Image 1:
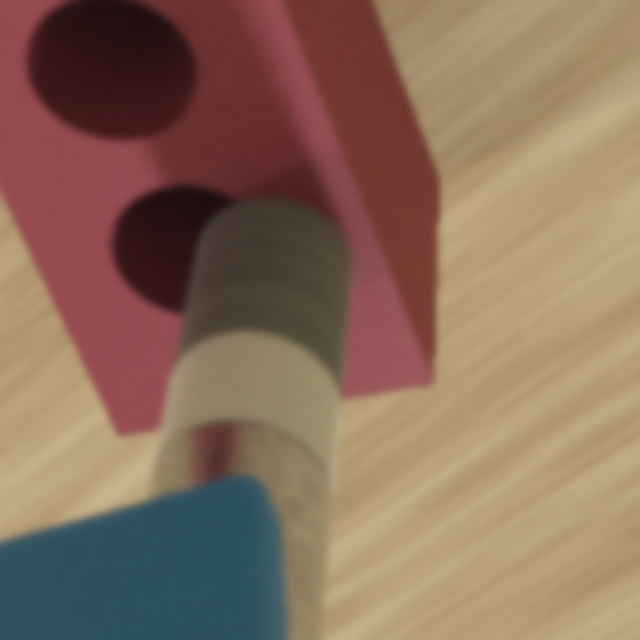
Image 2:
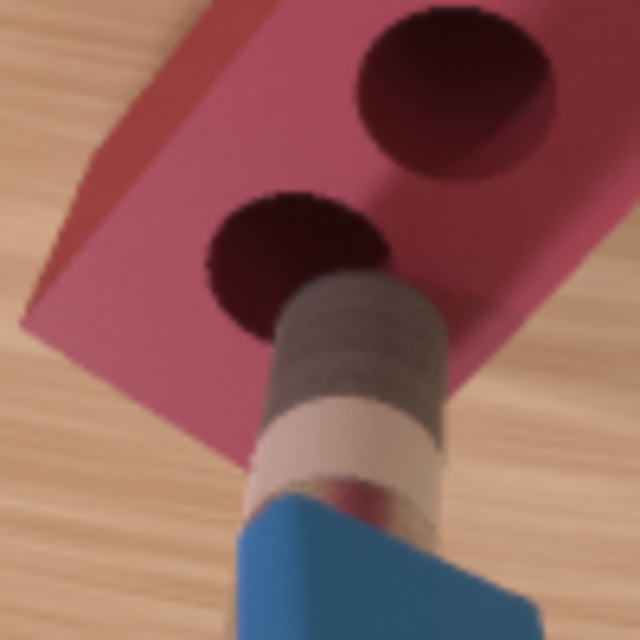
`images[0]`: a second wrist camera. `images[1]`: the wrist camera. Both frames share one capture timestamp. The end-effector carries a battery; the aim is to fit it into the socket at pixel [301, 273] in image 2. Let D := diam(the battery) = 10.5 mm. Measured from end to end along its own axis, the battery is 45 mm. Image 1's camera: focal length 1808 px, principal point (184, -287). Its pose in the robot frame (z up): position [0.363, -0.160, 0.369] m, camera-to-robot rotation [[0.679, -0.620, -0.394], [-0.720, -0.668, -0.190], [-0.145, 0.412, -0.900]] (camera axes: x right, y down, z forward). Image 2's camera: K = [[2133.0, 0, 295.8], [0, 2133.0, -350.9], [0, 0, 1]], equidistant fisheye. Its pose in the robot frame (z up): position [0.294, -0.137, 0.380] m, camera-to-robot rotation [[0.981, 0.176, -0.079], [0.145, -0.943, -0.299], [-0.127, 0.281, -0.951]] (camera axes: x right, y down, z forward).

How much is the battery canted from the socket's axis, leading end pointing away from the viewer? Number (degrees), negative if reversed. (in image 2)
+1.6
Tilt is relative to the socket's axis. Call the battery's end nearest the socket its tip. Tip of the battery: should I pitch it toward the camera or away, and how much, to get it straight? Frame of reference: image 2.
Toward, 1.6°
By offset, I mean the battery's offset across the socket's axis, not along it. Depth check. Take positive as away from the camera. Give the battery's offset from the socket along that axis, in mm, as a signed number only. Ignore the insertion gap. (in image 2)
+3.7
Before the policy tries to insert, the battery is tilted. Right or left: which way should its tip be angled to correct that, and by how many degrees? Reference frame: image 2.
Right, 2.2 degrees
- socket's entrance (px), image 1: (192, 252)
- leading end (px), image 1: (275, 257)
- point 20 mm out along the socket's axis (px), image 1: (144, 485)
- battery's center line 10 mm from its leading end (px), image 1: (260, 360)
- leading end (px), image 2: (362, 339)
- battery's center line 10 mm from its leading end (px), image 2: (352, 436)
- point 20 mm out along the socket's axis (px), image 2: (253, 478)
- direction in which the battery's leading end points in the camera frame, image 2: [0.08, -0.26, 0.96]
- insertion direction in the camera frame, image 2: [0.13, -0.28, 0.95]
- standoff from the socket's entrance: 0.4 mm
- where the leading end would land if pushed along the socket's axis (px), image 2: (362, 336)
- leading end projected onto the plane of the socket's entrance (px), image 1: (275, 253)
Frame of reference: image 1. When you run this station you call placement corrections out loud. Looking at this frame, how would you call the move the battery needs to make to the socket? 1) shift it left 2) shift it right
1
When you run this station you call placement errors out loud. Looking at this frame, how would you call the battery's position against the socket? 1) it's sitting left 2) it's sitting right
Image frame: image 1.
2
